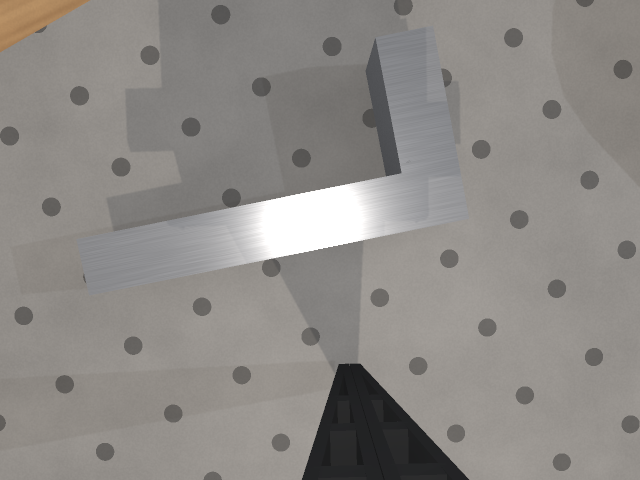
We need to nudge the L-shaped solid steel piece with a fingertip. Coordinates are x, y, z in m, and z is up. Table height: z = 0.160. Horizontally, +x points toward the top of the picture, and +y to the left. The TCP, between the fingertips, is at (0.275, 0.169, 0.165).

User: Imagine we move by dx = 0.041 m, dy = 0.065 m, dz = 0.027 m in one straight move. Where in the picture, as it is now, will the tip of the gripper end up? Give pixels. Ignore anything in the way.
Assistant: (125, 277)

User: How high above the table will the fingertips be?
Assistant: 0.031 m

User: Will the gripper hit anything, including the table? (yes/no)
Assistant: no

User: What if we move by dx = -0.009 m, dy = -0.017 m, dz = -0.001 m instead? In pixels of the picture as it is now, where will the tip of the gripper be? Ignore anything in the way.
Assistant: (396, 400)

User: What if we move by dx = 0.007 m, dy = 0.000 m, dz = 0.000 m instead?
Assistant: (349, 358)
